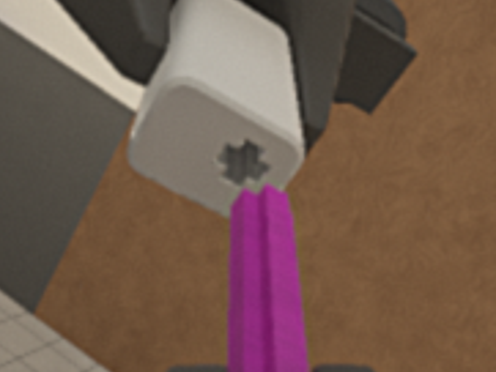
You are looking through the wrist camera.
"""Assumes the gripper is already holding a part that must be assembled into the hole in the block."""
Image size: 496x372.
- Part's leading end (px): (261, 209)
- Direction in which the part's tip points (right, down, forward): [-0.04, -0.62, 0.79]
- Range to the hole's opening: 11.0 cm
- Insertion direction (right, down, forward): [-0.04, -0.61, 0.79]
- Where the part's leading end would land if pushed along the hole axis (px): (258, 140)
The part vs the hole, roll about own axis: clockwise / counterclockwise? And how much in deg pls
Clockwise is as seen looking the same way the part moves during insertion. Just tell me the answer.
0°
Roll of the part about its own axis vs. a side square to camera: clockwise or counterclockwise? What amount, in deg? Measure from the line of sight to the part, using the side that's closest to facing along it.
34° clockwise
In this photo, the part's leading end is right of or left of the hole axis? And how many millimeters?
3 mm right
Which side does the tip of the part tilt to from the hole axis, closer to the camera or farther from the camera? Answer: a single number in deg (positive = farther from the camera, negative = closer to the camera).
0
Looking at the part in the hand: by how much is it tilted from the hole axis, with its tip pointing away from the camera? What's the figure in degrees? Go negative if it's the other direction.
0
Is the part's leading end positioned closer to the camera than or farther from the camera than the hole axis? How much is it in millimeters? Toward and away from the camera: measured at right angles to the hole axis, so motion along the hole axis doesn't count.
4 mm closer
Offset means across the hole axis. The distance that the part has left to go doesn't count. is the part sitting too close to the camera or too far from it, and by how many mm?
too close to the camera, 4 mm
